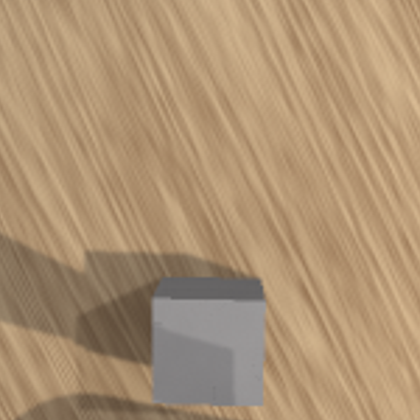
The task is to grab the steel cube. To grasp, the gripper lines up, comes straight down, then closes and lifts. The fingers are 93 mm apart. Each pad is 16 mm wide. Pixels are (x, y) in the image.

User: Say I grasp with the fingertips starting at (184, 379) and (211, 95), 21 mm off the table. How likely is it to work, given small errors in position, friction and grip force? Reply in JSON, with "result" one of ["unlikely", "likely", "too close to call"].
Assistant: {"result": "unlikely"}
